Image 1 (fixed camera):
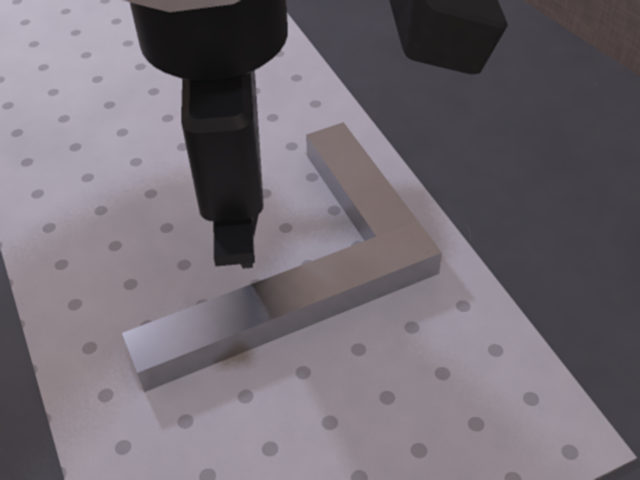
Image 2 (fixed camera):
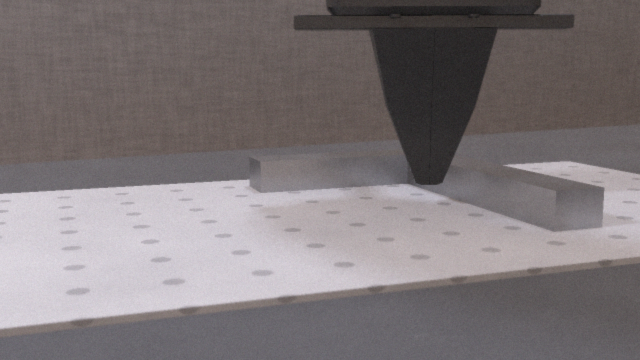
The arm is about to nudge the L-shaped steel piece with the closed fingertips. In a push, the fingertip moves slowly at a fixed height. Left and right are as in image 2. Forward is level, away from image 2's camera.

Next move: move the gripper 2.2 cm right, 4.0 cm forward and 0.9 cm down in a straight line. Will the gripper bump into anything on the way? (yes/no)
yes
